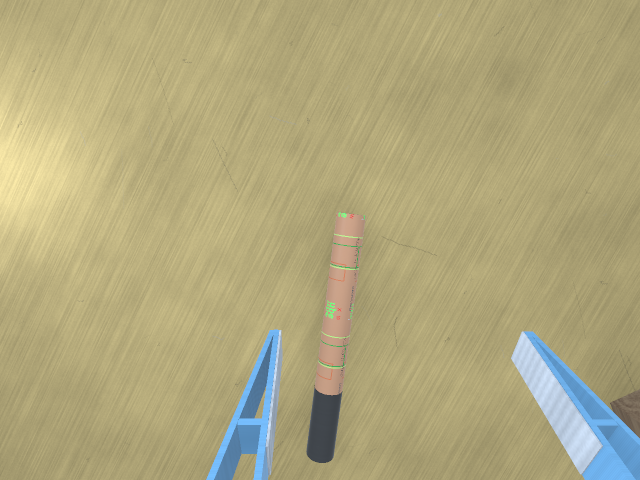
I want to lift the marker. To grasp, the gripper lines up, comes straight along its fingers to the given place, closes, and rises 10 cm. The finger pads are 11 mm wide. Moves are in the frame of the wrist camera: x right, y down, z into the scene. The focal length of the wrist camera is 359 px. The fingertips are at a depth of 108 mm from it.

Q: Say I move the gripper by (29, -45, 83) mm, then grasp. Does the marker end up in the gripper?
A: No.

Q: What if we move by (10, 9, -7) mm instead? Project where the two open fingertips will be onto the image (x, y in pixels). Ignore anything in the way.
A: (314, 381) and (563, 382)

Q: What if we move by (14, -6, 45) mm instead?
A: (326, 299) and (491, 301)

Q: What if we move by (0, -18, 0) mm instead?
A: (282, 283) and (516, 285)
